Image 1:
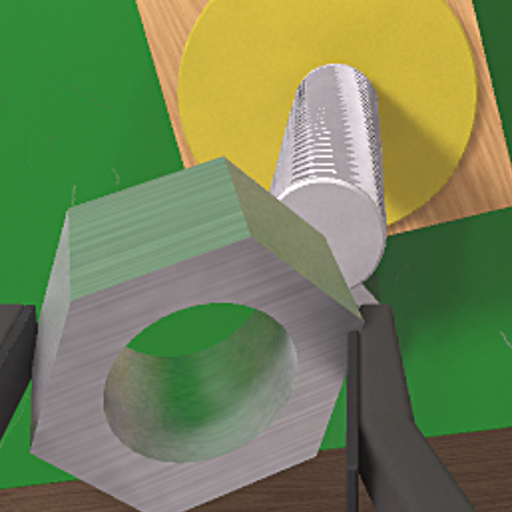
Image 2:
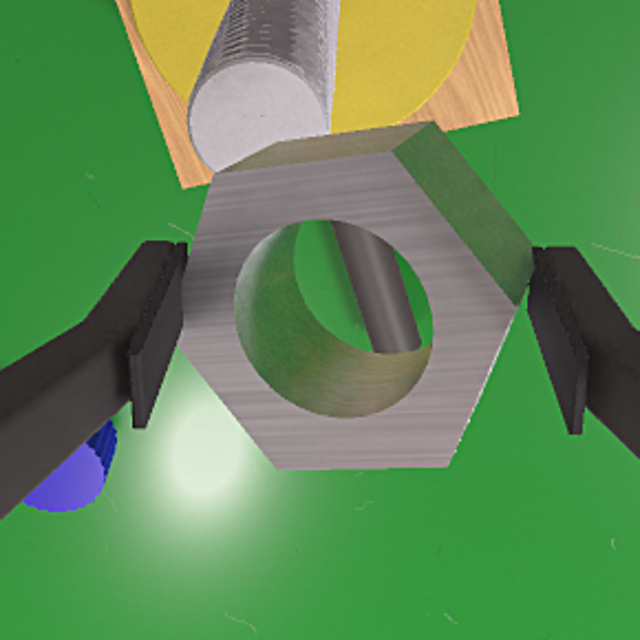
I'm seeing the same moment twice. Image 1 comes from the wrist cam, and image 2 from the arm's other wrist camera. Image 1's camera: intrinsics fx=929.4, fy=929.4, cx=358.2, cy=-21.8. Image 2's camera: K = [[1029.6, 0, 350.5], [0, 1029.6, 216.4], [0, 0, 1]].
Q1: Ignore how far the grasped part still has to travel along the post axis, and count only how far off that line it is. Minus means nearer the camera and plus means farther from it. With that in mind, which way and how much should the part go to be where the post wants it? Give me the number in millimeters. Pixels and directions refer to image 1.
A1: +2 mm

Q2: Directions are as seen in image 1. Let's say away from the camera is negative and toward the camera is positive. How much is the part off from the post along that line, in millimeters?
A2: +2 mm

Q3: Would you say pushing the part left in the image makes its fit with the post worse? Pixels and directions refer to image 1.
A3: Yes

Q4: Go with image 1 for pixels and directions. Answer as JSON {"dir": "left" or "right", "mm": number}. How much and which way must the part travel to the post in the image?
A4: {"dir": "right", "mm": 21}

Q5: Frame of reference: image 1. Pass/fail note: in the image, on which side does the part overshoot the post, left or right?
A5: Left

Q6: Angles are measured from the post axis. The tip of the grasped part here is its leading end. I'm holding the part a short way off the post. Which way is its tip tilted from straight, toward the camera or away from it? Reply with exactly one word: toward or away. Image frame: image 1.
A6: toward

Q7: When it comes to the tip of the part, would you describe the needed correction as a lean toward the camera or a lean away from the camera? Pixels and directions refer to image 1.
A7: Away

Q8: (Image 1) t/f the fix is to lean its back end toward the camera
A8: true

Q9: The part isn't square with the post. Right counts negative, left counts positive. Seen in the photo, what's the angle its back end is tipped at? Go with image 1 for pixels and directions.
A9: -20°
